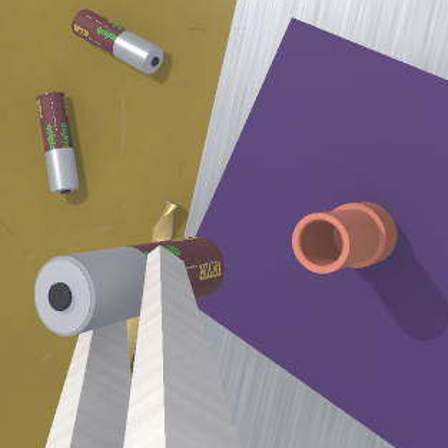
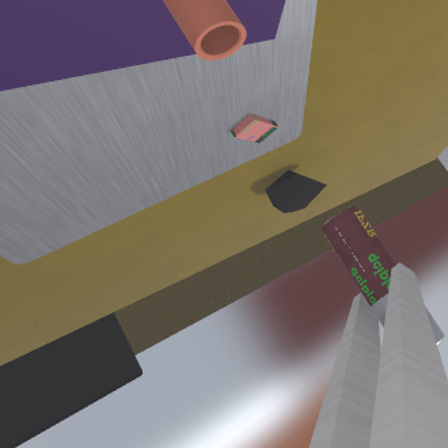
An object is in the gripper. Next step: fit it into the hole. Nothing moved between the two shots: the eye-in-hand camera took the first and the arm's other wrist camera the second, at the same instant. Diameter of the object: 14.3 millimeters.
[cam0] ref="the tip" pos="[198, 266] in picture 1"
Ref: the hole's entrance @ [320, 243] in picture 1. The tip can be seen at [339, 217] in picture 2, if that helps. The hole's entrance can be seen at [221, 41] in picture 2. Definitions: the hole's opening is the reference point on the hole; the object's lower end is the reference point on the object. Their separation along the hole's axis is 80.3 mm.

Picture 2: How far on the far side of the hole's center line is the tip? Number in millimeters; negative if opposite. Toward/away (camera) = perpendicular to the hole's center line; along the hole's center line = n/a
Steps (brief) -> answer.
Picture 2: tip at [339, 217], hole at [221, 41]
Picture 1: tip at [198, 266], hole at [320, 243]
Let g be the gap along the axis, d the offset away from picture 2's camera, and s the offset to the right in picture 2
s ≈ 0.8 mm
In picture 2 it looks 64.9 mm out along the axis: 0.8 g + 0.6 d = 64.9
In picture 1 it looks -1.0 mm across the axis (down is positive): -0.97 d - 0.22 s = -1.0
Solving: g = 80.5 mm, d = 0.8 mm
Answer: 0.8
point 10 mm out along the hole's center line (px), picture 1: [309, 245]
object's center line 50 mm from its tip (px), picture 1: [62, 296]
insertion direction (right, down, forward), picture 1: [0.52, 0.10, 0.85]
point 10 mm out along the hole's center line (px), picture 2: [234, 61]
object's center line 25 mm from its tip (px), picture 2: [381, 281]
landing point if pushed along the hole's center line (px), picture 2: [224, 41]
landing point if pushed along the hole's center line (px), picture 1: [317, 240]
